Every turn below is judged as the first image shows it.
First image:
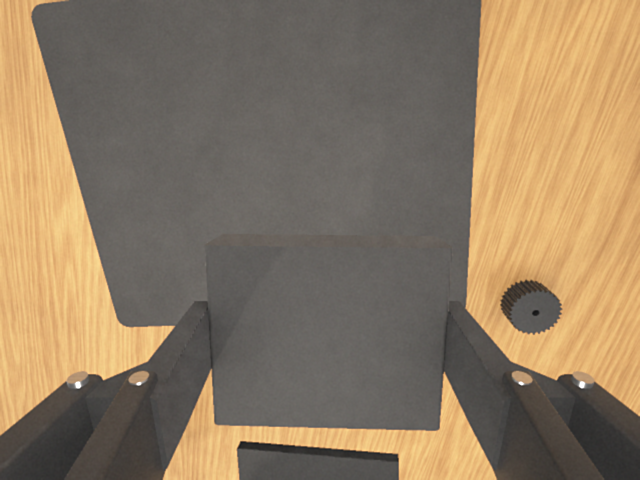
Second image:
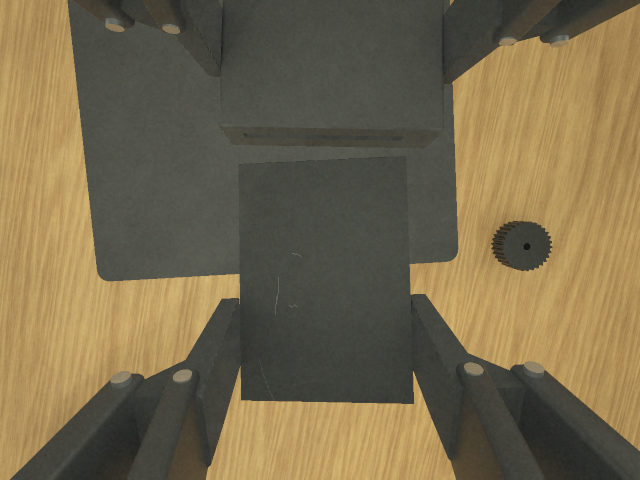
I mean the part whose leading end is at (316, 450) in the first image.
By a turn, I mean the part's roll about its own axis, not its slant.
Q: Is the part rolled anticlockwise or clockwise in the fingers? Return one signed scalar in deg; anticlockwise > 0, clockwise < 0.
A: -6.7
